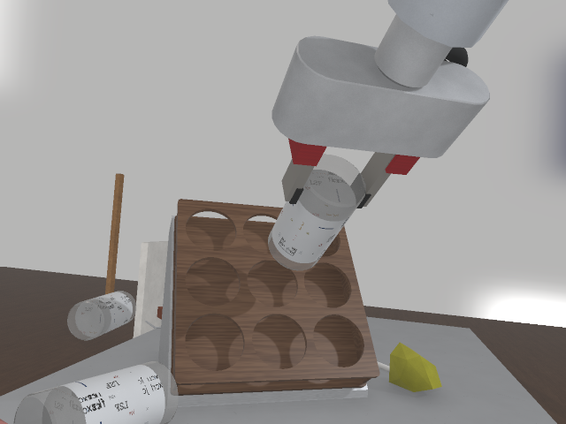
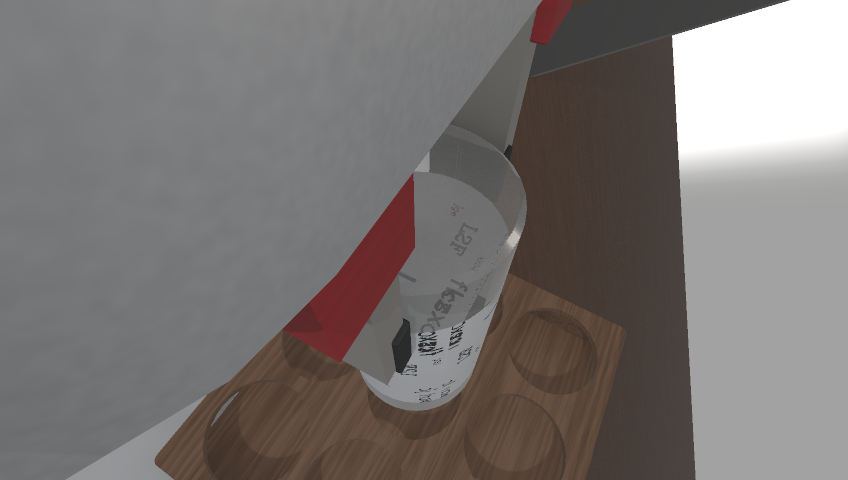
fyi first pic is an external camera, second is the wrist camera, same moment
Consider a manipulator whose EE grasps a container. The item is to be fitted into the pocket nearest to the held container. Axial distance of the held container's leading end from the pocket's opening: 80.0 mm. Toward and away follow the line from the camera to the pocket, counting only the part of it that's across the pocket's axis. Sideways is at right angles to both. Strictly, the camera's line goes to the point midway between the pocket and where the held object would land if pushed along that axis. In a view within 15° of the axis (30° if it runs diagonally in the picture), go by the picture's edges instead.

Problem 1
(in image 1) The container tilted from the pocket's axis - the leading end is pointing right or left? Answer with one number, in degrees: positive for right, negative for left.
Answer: -1
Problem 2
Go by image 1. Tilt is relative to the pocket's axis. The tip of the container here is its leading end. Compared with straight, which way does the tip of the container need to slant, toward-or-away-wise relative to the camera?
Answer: Toward the camera
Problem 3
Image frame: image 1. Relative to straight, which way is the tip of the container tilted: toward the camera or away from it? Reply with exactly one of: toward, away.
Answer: away
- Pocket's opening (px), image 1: (272, 282)
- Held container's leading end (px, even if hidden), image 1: (293, 246)
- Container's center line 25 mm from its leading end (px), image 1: (301, 234)
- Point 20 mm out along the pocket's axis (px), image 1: (277, 274)
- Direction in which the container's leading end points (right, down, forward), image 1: [-0.30, 0.57, 0.76]
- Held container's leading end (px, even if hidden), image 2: (416, 348)
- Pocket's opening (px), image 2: (414, 387)
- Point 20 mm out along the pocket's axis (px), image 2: (415, 379)
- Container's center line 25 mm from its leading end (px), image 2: (416, 329)
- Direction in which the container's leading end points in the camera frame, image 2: [-0.01, 0.57, 0.82]
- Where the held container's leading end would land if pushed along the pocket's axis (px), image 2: (414, 388)
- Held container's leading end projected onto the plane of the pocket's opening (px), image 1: (273, 282)
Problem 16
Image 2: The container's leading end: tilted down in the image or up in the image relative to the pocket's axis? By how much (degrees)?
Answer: 1° down
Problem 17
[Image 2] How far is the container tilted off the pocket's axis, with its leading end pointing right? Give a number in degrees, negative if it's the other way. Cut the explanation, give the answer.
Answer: 2
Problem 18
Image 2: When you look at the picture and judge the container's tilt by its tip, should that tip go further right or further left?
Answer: The tip should go further left.
